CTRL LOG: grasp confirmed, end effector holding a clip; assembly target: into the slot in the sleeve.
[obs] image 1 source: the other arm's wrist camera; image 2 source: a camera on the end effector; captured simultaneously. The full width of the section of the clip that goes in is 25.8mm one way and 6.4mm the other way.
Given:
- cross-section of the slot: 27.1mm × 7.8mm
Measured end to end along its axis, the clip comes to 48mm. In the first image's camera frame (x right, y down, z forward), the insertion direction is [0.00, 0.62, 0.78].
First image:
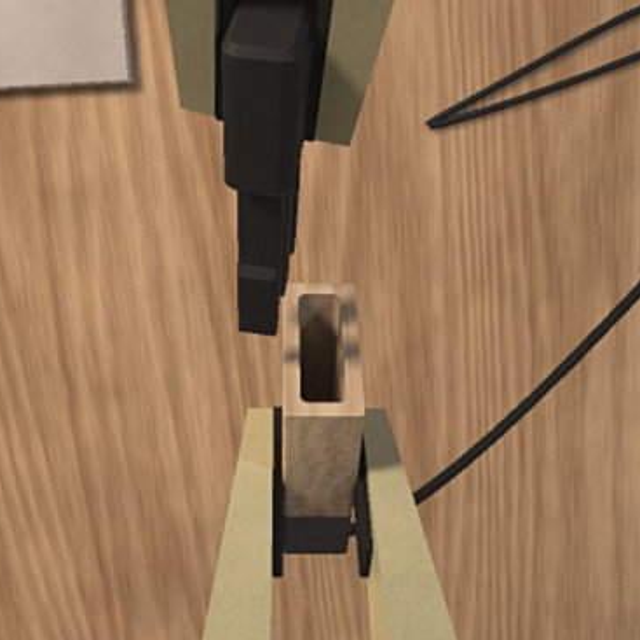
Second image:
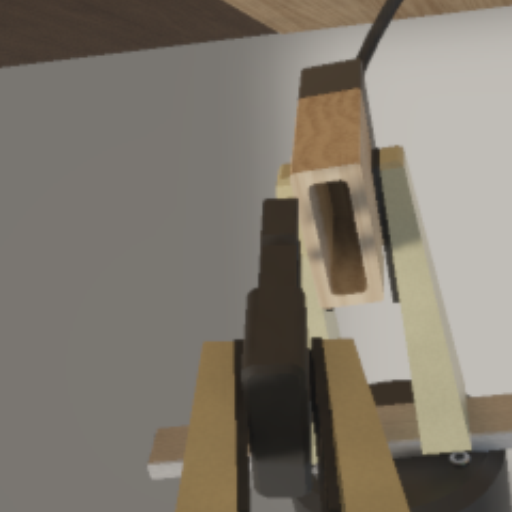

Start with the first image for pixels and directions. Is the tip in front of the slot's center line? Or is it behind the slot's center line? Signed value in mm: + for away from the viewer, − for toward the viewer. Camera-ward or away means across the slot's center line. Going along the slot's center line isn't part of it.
5
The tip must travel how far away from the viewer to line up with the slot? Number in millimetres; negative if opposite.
-5
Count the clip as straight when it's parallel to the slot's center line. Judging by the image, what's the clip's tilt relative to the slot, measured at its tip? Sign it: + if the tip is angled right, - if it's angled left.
-2°
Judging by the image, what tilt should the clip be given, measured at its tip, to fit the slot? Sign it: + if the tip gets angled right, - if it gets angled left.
2°
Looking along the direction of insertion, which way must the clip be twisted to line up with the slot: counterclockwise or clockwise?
counterclockwise
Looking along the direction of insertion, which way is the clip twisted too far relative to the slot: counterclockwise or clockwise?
clockwise
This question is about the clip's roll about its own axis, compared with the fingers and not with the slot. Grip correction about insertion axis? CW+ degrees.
+4°
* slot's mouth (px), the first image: (321, 345)
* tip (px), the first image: (268, 286)
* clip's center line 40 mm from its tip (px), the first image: (275, 57)
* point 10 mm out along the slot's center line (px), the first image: (323, 301)
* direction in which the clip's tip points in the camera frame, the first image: [-0.04, 0.61, 0.79]
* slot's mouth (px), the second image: (338, 240)
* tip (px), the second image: (284, 250)
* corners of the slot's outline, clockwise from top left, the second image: (306, 184), (347, 178), (369, 292), (331, 296)
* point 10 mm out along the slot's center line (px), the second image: (337, 271)
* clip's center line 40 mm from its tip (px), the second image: (279, 400)
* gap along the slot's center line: 9 mm
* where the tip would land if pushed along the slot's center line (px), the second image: (286, 224)
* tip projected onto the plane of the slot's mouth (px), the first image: (268, 323)
